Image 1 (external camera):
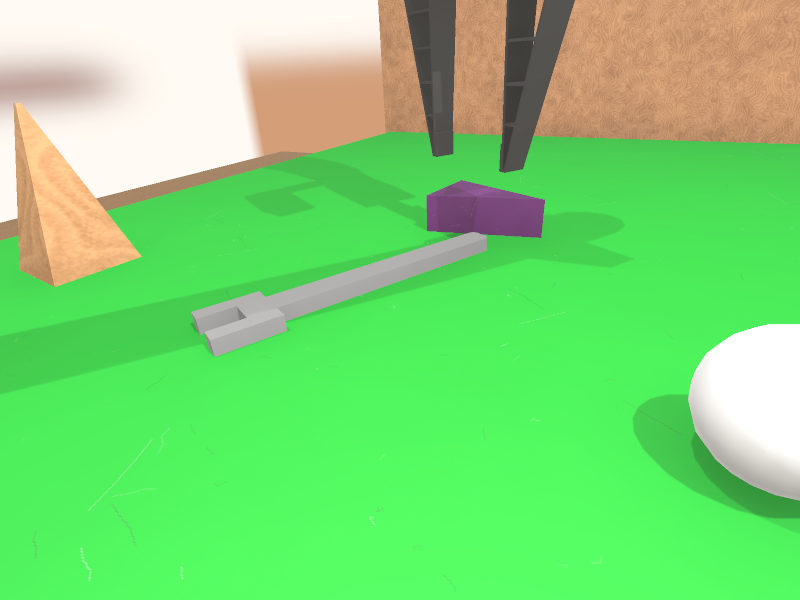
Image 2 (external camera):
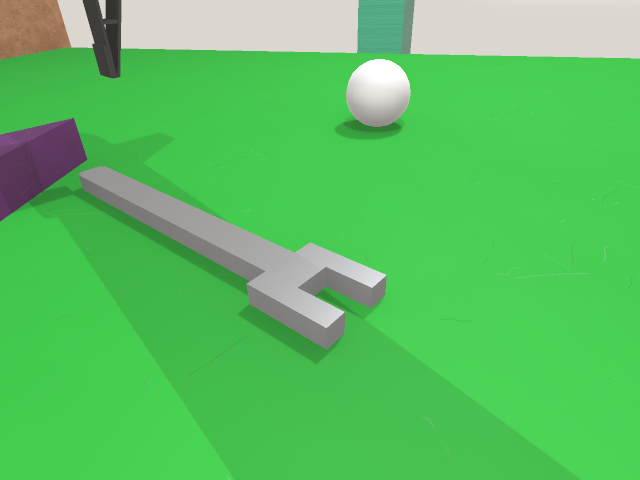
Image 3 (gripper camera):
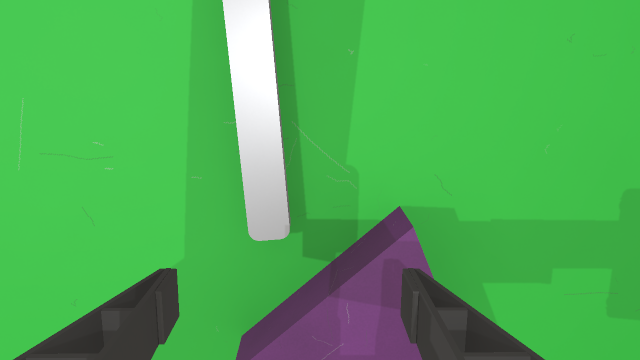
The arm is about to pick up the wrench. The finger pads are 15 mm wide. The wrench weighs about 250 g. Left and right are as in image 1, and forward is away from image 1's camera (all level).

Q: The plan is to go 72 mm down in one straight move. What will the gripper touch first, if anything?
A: The triangular block
